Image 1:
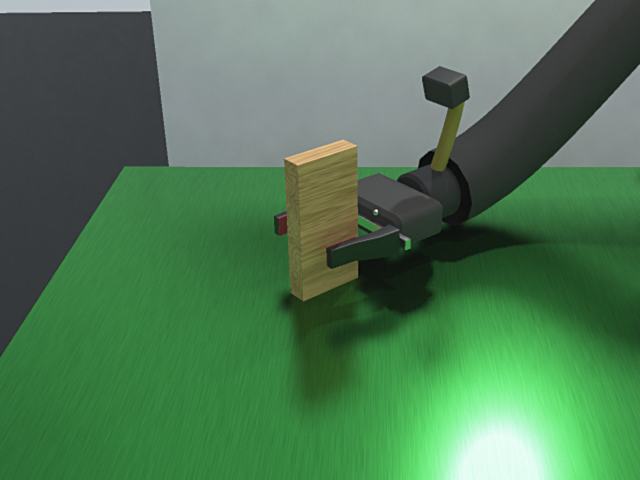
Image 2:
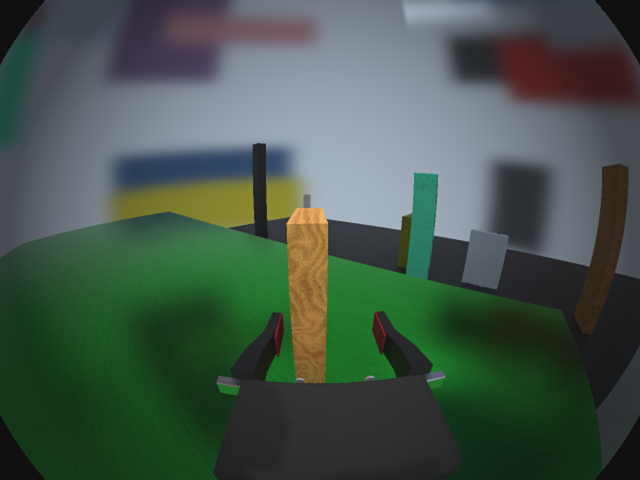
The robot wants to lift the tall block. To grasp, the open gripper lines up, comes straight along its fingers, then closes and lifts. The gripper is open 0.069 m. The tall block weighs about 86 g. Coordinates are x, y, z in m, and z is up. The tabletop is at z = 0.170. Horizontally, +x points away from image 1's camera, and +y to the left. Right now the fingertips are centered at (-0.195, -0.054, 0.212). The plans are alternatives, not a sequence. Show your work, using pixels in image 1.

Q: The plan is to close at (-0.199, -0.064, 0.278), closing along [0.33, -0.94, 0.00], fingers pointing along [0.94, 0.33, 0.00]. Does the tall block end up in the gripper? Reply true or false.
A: Open fingertips: (271, 179) and (350, 166)
Their height above the table: 0.108 m
Way in: a finger hits the tall block at (351, 157).
Answer: false

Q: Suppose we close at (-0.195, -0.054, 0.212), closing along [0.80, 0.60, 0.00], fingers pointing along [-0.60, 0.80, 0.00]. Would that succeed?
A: Open fingertips: (279, 227) and (326, 256)
Their height above the table: 0.042 m
Way in: clear.
The fingers overlap it by 0.044 m from their tips.
Width at the pads: 0.019 m
Once gripped, the pads press on it head-on.
Weight: about 86 g
Center of mass: (323, 221)
The pads can hold that.
Answer: Yes.

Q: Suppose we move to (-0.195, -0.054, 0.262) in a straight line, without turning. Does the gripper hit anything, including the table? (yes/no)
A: Path of the gripper's tip: (301, 241) to (299, 189)
Height above the table: 0.042 m to 0.092 m
Nothing is in the way.
Answer: no

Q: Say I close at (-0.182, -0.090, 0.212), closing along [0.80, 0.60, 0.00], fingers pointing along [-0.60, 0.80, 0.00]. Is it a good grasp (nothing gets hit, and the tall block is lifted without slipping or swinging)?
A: Open fingertips: (319, 220) and (368, 248)
Their height above the table: 0.042 m
Way in: clear.
The fingers overlap it by 0.008 m from their tips.
Width at the pads: 0.018 m
Once gripped, the pads press on it head-on.
Weight: about 86 g
Center of mass: (323, 221)
The pads can hold that.
Answer: Yes

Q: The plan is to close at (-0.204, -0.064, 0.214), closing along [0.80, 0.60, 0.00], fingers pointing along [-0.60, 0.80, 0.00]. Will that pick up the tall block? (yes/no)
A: Open fingertips: (289, 230) and (337, 260)
Their height above the table: 0.044 m
Way in: clear.
The fingers overlap it by 0.042 m from their tips.
Width at the pads: 0.018 m
Once gripped, the pads press on it head-on.
Weight: about 86 g
Center of mass: (323, 221)
The pads can hold that.
Answer: yes
